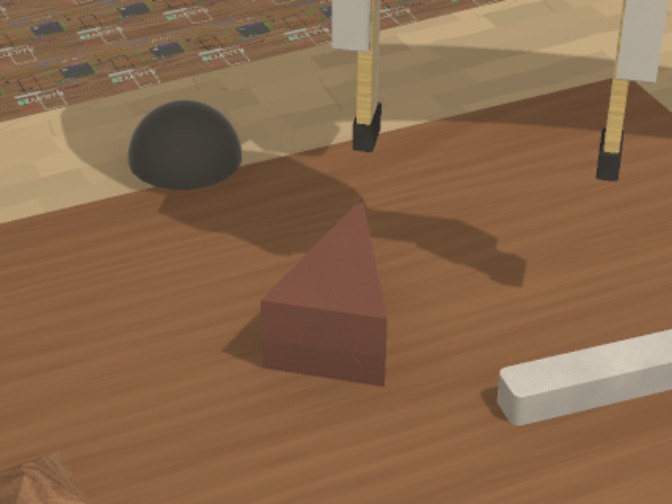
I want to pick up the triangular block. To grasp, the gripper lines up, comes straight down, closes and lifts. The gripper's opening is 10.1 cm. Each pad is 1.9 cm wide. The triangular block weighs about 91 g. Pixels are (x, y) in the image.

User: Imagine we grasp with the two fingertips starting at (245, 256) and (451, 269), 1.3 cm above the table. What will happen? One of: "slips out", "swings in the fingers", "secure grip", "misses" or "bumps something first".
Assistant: secure grip
